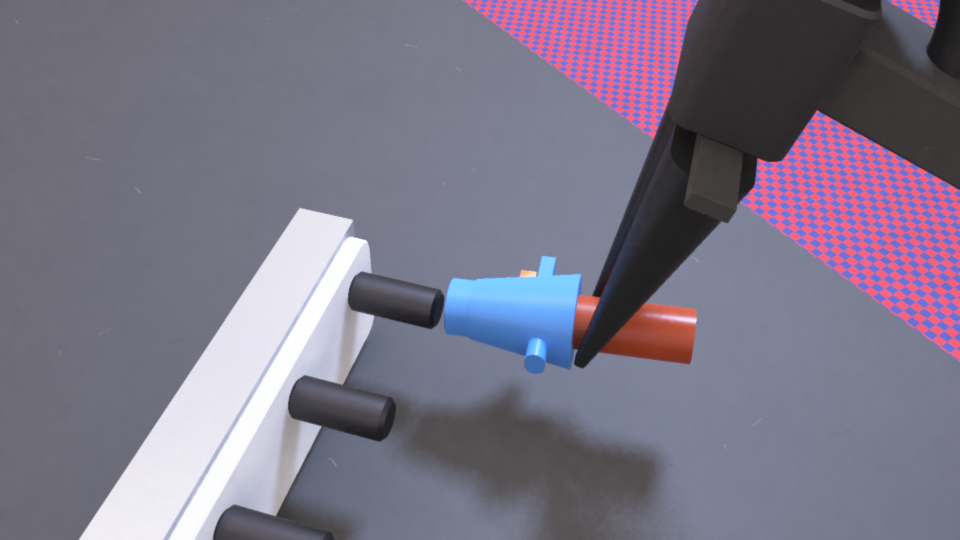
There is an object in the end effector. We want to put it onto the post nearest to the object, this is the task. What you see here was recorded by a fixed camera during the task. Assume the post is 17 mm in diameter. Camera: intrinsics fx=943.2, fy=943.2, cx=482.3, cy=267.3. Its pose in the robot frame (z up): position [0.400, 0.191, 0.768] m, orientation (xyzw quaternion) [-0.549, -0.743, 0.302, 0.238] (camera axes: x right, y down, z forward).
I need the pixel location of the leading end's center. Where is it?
(450, 306)
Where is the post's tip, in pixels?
(439, 310)
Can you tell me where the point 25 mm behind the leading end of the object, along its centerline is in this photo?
(510, 313)
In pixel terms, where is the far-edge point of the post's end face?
(442, 311)
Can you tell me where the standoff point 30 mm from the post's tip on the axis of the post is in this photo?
(508, 326)
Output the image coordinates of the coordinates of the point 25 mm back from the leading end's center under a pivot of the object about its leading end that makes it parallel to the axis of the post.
(509, 320)
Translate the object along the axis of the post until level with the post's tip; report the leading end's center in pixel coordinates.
(437, 303)
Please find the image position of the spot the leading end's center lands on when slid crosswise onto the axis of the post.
(451, 313)
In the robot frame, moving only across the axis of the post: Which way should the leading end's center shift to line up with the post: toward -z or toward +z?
-z
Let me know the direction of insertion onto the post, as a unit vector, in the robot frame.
[0.00, -1.00, 0.00]
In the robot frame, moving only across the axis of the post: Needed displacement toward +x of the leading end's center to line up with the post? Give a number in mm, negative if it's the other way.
-2
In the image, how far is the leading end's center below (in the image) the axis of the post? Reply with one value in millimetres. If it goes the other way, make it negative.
-3
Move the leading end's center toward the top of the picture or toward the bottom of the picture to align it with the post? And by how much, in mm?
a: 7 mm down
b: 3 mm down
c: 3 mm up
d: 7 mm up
b
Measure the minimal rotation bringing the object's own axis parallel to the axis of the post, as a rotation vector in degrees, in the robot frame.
[-3, 0, -5]
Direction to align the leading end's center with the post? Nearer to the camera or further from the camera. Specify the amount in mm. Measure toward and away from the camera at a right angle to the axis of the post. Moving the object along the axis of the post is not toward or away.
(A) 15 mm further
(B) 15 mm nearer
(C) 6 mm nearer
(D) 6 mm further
D
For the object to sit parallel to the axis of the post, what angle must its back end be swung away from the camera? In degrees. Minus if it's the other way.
-1.4
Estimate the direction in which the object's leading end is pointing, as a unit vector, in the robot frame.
[0.09, -0.99, -0.05]
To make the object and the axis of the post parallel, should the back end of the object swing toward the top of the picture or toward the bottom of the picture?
Down
